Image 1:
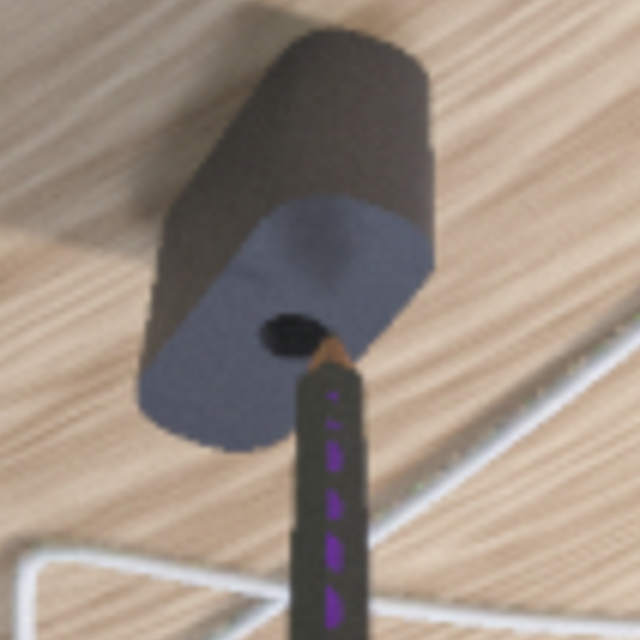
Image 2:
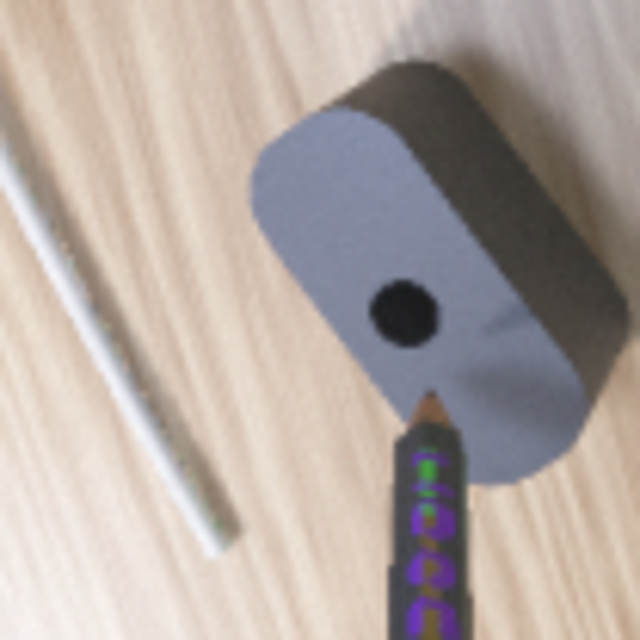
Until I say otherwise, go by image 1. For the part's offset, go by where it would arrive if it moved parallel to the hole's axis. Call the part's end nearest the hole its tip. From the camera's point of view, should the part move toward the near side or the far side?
Toward the far side.
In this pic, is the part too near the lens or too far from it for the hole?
Too near
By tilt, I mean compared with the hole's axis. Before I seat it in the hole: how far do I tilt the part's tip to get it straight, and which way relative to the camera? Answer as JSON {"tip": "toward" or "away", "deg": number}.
{"tip": "toward", "deg": 17}
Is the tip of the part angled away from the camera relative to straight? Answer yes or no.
yes
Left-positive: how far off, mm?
-5.1 mm
